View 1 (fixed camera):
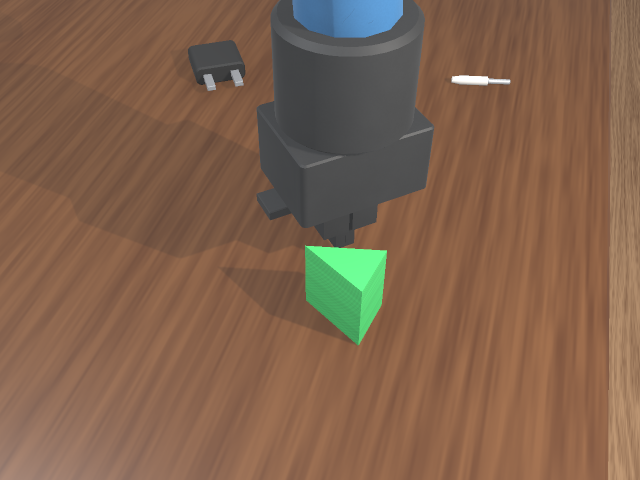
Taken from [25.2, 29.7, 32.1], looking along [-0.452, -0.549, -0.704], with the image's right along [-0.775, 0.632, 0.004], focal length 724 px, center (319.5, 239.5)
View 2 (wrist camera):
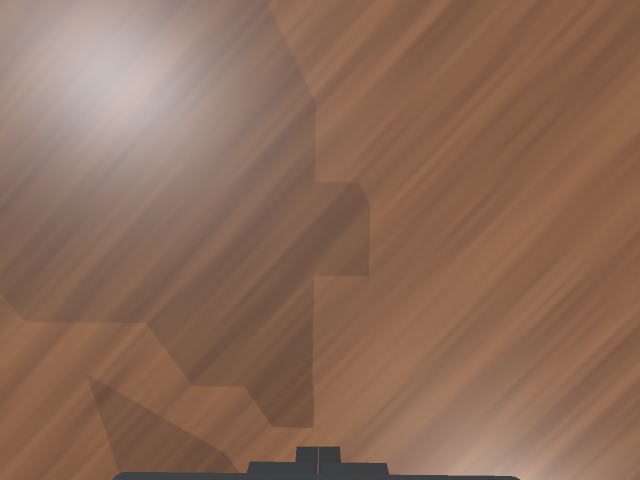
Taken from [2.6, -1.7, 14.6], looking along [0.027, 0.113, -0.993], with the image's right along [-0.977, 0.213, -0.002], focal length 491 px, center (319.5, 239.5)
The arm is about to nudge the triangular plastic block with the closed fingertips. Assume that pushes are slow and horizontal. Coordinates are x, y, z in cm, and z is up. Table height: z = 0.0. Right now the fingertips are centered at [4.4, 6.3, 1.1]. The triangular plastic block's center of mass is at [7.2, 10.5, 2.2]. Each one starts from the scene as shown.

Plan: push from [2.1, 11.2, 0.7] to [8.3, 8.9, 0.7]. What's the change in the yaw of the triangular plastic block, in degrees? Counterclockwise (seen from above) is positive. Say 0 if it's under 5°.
35

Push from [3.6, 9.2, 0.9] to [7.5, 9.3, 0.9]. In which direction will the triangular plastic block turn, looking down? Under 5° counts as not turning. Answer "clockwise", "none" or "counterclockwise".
counterclockwise

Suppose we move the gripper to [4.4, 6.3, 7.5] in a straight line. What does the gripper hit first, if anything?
Nothing

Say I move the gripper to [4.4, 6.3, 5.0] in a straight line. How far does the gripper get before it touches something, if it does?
All the way
